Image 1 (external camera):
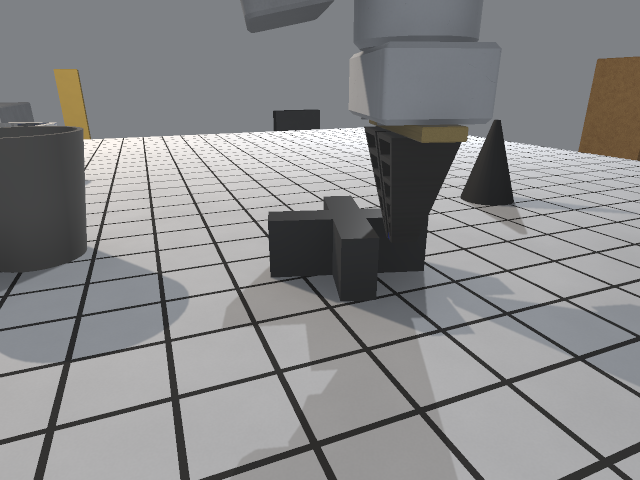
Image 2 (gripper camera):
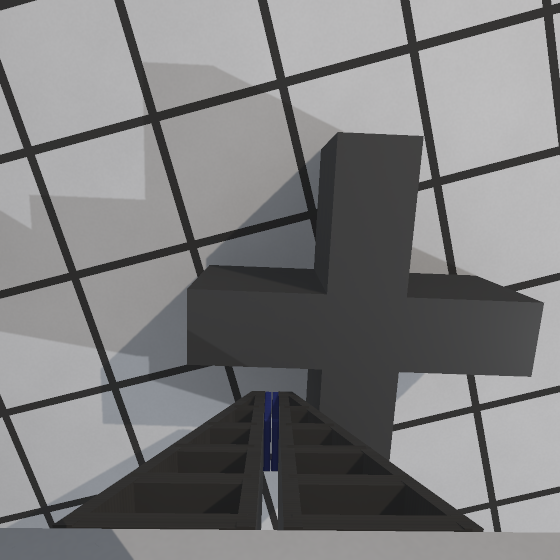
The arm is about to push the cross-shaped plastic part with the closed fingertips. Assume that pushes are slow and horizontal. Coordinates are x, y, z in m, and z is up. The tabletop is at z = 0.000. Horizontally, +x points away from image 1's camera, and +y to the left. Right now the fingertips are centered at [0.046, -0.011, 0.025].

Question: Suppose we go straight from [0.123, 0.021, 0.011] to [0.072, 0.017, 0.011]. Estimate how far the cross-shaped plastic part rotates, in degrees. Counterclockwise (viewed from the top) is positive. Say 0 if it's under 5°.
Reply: 0

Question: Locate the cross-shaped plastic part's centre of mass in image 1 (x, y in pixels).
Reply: [346, 241]
